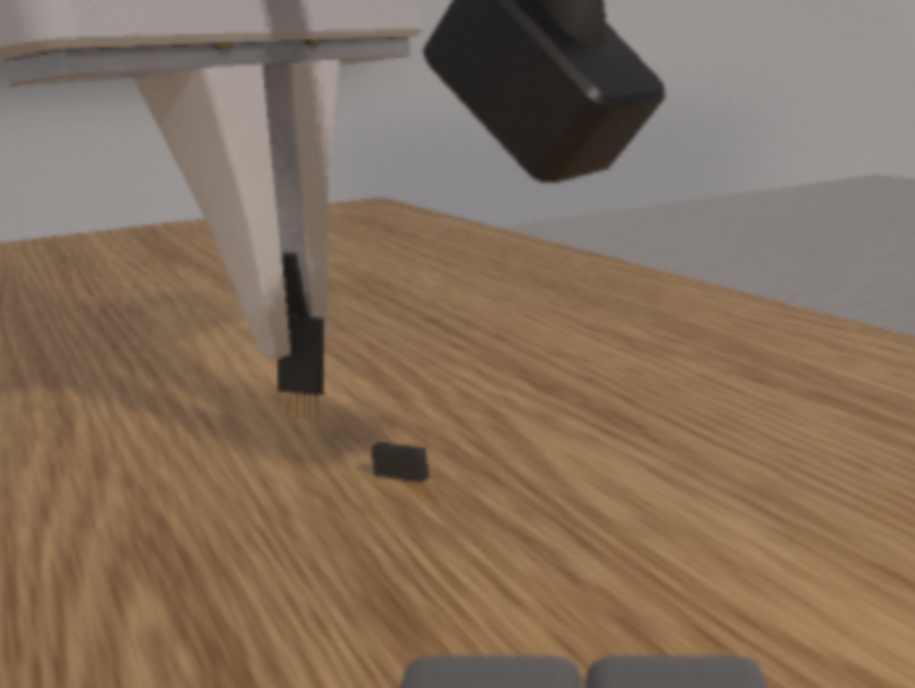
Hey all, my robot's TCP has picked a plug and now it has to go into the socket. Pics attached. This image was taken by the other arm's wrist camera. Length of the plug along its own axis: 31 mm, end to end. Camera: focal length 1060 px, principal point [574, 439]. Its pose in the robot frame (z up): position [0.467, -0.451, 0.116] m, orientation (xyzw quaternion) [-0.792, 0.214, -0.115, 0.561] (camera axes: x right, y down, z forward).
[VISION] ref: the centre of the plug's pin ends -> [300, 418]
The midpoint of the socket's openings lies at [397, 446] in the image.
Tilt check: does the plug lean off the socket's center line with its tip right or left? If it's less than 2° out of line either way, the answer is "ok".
left
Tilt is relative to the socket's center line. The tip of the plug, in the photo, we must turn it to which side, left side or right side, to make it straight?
right
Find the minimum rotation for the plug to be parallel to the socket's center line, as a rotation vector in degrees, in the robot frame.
[8, -10, 0]
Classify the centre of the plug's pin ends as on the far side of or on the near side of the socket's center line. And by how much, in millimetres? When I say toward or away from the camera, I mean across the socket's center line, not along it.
Hard to tell from this view: probably between 19.0 mm to the far side and 29.0 mm to the far side. A closer look or another angle would help.
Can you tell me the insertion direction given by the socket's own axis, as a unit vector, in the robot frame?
[0.00, 0.00, -1.00]
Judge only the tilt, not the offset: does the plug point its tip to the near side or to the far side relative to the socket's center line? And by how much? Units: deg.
10° to the near side
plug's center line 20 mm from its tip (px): [300, 353]
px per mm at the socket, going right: 3.4
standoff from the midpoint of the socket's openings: 4.9 mm
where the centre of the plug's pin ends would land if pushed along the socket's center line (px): [302, 433]
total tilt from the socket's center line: 13°
